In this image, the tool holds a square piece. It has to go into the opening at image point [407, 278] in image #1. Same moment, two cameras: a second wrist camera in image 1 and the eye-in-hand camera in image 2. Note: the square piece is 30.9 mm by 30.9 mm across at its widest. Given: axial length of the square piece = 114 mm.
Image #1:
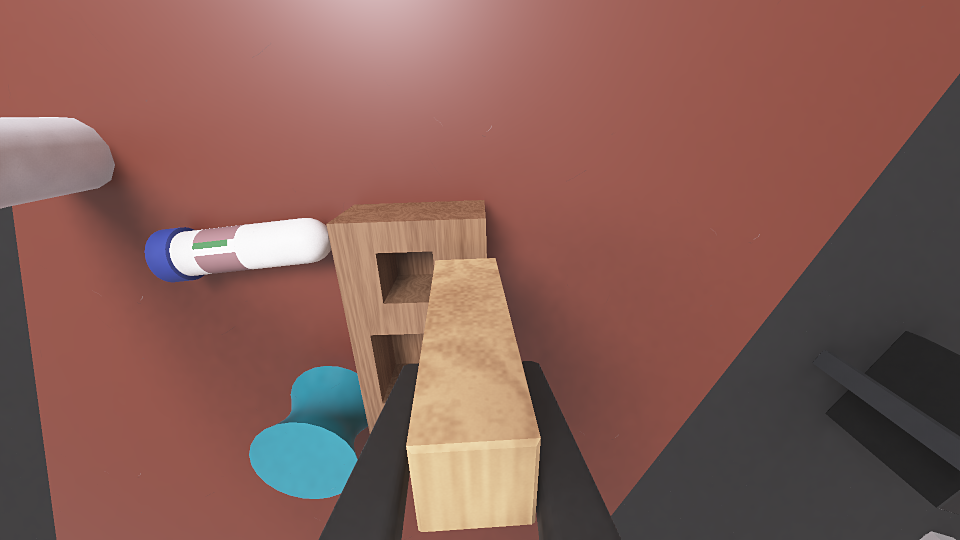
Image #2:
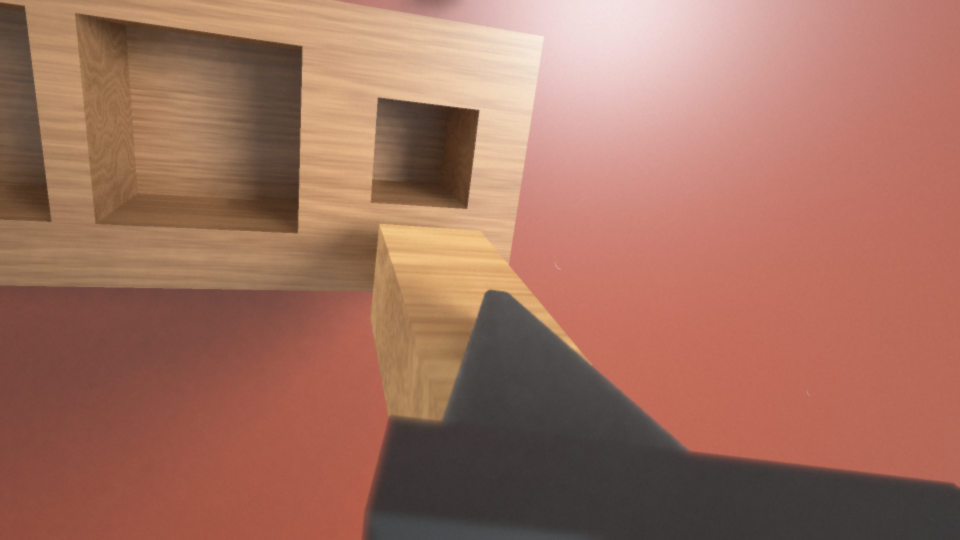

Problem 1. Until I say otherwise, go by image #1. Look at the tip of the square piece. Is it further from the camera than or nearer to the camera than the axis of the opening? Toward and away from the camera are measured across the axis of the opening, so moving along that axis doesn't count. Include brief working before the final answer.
Image #1: tip at (466, 285), opening at (407, 278)
Image #2: tip at (424, 273), opening at (425, 156)
Let g be the gap along the axis, d the offset away from image #1's camera, and s the offset to the right in image #1
s ≈ 32.4 mm
In image #1 it looks -9.1 mm out along the axis: 0.45 g + 0.88 d - 0.16 s = -9.1
In image #2 it looks 20.6 mm out along the axis: 0.24 g - 0.95 d + 0.21 s = 20.6
Solving: g = 13.2 mm, d = -11.2 mm
Answer: Nearer
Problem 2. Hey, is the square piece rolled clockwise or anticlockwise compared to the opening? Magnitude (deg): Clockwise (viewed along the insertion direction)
Clockwise, 1°
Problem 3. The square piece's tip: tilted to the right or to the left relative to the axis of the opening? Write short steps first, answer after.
Tip at (466, 285)
50 mm back along its center line: (468, 339)
If it were straight, that would be at (462, 337)
The difference has a component of 6.4 px to the right
At about 2.44 px/mm, that's 6.4 / 2.44 = 2.6 mm
Its back end leans asin(2.6 / 50) = 3° that way, so its tip points to the left
Answer: Left
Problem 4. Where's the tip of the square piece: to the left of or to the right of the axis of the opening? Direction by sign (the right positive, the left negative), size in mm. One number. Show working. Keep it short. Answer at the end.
Tip at (466, 285), opening at (407, 278)
Gap along the axis ≈ 12.9 mm
Pushed straight in, it lands at (467, 275)
Its miss has a component of 57.3 px to the right
Scale that way ≈ 1.77 px/mm
Offset = 57.3 / 1.77 = 32.4 mm
Answer: 32.4
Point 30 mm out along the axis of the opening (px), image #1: (396, 303)
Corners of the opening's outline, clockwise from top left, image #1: (375, 253), (432, 251), (437, 302), (383, 303)
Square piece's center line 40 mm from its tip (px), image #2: (452, 335)
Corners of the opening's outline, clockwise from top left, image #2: (377, 97), (479, 109), (467, 209), (370, 202)
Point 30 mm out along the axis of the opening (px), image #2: (447, 172)
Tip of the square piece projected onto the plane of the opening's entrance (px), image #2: (416, 260)
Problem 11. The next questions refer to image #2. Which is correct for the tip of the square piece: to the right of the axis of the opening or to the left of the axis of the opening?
Left
